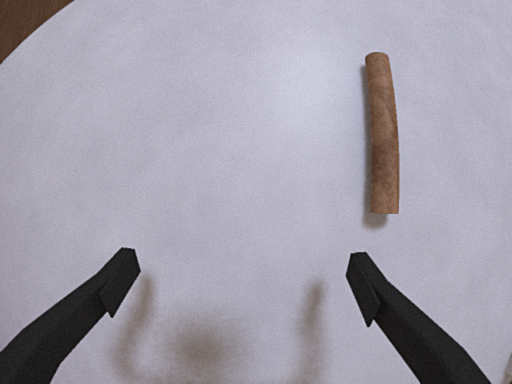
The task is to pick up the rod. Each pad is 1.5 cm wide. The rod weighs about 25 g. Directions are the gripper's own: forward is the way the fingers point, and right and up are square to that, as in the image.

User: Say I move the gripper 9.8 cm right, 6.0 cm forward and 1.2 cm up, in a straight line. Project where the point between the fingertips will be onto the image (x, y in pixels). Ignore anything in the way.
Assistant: [378, 198]

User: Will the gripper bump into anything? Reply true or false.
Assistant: true

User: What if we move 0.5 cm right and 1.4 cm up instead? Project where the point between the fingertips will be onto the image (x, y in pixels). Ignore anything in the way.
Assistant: [249, 244]

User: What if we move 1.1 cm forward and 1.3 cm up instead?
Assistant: [240, 233]

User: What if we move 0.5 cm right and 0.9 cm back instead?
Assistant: [250, 278]
